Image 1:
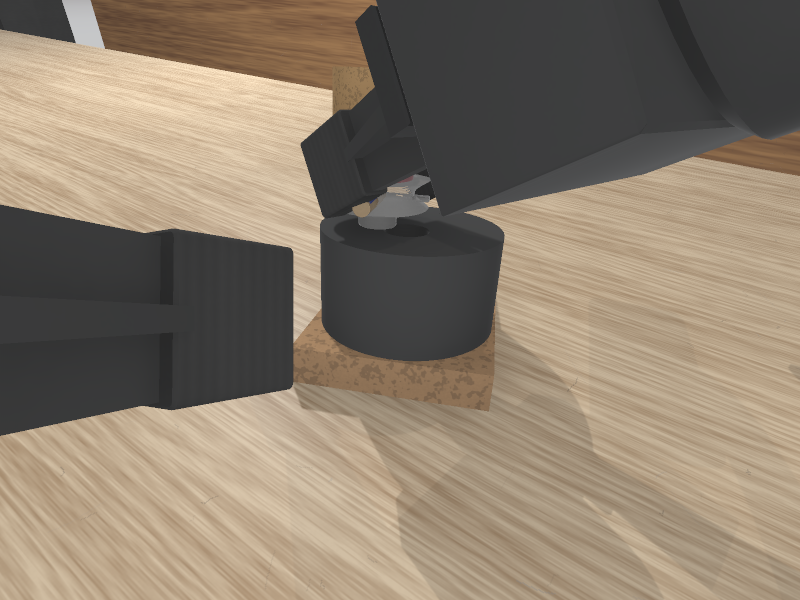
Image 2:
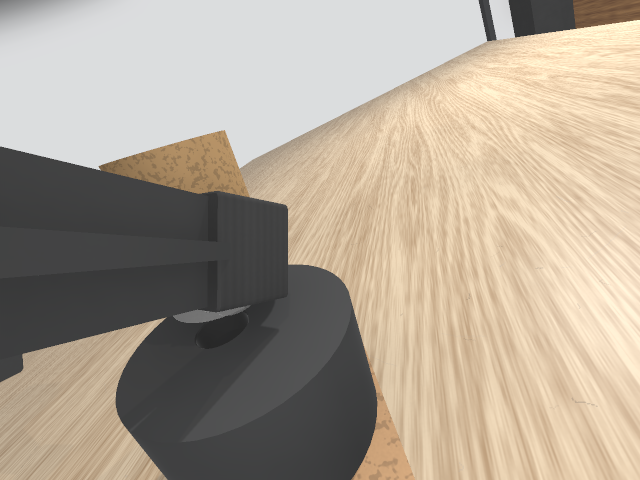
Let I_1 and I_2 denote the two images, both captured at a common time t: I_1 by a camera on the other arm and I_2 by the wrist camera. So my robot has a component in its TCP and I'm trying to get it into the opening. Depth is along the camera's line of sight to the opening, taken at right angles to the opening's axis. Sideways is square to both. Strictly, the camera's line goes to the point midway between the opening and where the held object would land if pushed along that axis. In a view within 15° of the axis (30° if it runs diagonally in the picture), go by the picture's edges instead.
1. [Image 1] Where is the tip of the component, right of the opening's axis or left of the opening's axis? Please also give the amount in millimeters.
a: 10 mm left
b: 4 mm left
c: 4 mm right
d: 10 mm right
a

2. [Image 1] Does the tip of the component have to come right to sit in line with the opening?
Yes

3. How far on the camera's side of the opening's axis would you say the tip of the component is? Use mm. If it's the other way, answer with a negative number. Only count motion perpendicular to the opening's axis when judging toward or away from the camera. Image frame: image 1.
-5

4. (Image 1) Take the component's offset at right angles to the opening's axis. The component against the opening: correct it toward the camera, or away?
toward the camera

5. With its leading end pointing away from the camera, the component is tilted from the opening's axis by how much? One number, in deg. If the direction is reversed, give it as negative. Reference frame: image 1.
0
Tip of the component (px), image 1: (377, 224)
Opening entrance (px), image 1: (406, 230)
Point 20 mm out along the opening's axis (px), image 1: (409, 169)
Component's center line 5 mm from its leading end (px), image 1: (377, 210)
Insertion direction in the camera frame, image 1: [-0.05, 0.91, 0.41]
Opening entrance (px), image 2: (222, 327)
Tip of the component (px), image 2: (237, 302)
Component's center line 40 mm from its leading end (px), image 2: (181, 180)
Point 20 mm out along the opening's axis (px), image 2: (191, 267)
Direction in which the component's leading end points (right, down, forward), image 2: [0.26, 0.88, 0.39]
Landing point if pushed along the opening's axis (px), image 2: (237, 303)
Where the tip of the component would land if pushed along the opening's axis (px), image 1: (377, 224)
